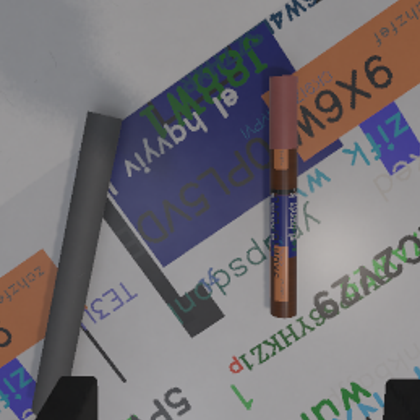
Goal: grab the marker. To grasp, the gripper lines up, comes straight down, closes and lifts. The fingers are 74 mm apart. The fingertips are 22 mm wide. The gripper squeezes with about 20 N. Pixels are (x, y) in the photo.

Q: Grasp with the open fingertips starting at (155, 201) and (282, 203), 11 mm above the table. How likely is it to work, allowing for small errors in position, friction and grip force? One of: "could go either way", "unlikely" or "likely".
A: unlikely
